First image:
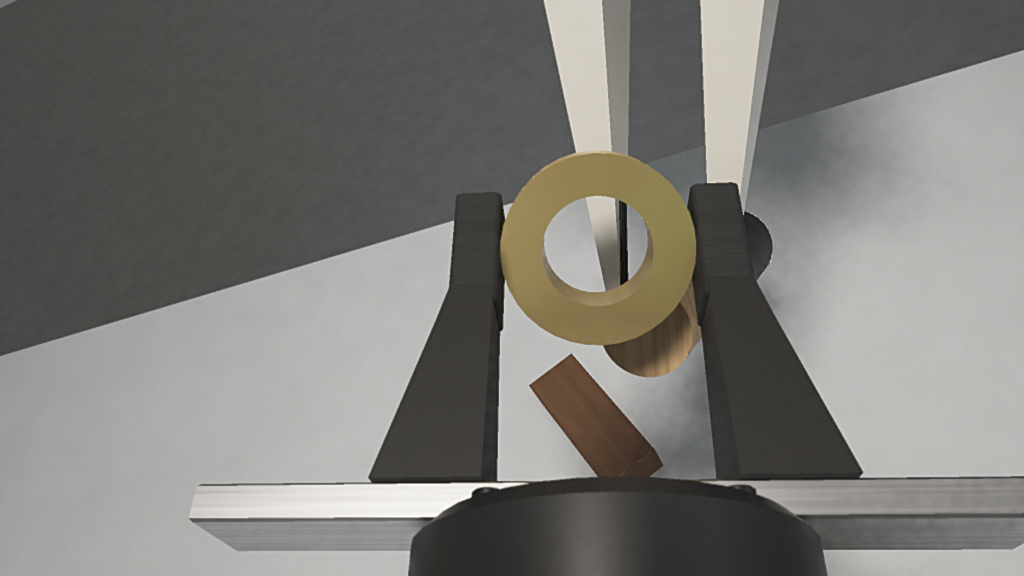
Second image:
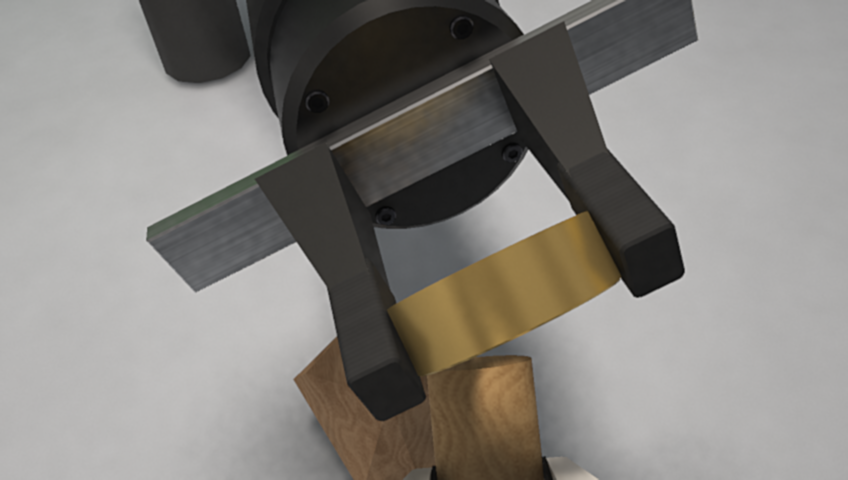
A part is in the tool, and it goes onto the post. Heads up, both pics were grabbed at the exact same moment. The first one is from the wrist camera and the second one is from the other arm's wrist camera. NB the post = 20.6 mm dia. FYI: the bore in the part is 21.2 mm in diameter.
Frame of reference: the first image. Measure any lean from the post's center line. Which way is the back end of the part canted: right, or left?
It's canted right.
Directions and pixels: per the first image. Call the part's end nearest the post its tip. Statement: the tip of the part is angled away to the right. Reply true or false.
false
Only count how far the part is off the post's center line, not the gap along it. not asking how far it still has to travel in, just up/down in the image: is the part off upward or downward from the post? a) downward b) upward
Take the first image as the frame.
b
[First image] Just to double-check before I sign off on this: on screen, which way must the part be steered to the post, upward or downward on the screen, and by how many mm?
Downward, 20.1 mm
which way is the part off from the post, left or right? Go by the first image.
left
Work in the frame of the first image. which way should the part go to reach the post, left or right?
right
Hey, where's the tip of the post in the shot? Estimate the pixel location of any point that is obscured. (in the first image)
(644, 331)
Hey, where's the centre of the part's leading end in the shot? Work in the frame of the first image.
(595, 241)
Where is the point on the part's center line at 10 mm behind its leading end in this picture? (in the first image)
(597, 250)
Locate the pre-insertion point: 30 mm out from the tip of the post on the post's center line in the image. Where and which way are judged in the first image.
(599, 374)
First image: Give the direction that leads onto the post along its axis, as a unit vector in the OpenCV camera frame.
[0.42, -0.22, 0.88]
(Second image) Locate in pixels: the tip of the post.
(478, 362)
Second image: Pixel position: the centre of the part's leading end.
(519, 327)
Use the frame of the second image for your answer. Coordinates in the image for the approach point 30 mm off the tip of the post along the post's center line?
(463, 209)
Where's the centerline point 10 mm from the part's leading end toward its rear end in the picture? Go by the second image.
(492, 272)
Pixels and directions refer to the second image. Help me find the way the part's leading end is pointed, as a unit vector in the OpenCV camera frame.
[0.44, 0.89, -0.10]
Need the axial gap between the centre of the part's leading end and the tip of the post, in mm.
7.6 mm
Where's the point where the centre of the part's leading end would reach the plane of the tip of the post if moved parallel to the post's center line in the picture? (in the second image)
(523, 372)
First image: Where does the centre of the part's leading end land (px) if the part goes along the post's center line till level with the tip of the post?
(607, 236)
